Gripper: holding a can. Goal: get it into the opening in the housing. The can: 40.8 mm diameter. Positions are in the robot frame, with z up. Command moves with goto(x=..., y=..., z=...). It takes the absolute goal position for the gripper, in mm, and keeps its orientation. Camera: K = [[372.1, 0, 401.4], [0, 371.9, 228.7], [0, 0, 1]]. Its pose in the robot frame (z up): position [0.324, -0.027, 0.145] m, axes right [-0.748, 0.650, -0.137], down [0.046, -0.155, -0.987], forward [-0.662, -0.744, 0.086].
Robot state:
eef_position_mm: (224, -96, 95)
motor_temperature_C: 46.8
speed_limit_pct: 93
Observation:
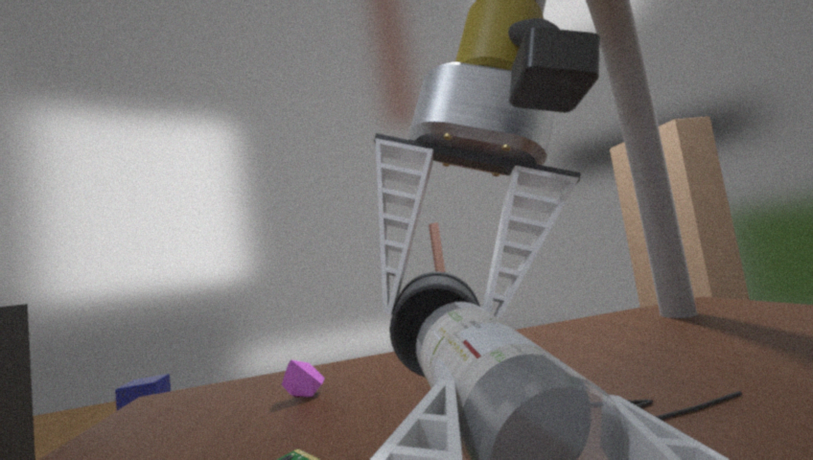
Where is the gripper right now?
(224, -96, 95)
